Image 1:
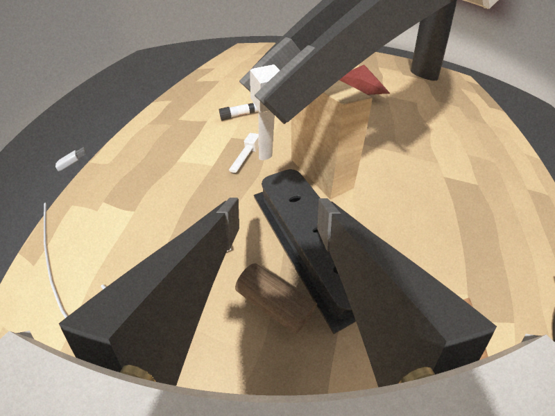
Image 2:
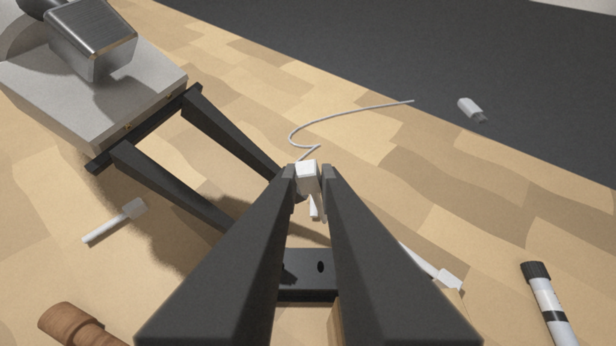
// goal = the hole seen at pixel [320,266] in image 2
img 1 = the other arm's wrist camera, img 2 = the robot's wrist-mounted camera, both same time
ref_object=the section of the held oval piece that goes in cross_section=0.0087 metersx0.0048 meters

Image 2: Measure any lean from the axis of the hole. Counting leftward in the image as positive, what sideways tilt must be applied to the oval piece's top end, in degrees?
-14°
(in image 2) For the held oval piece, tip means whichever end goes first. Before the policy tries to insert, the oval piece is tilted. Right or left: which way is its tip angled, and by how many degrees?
Right, 14 degrees
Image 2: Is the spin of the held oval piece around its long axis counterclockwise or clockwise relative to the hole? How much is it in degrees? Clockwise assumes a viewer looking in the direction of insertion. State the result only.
0°
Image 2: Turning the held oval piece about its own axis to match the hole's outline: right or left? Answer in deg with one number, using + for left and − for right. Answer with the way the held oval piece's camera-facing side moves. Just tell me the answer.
0
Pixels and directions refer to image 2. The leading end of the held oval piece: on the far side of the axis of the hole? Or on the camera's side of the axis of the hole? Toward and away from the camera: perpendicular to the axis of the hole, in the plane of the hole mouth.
far side
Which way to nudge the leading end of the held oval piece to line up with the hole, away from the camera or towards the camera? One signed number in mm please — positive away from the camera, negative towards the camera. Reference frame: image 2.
-20
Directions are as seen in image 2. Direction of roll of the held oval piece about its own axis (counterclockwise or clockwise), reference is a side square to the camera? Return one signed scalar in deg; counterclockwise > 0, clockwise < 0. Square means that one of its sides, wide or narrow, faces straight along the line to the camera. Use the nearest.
-16
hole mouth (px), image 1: (295, 198)
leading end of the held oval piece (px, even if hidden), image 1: (265, 157)
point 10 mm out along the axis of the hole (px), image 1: (295, 189)
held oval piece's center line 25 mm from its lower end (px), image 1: (266, 127)
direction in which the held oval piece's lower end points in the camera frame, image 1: [-0.05, 0.47, 0.88]
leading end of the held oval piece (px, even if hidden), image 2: (324, 219)
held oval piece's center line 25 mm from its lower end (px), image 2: (317, 200)
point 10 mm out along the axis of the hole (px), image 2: (321, 262)
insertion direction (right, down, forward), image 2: [0.00, 0.64, 0.77]
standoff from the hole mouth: 45 mm
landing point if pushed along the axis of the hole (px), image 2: (321, 244)
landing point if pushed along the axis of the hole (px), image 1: (269, 206)
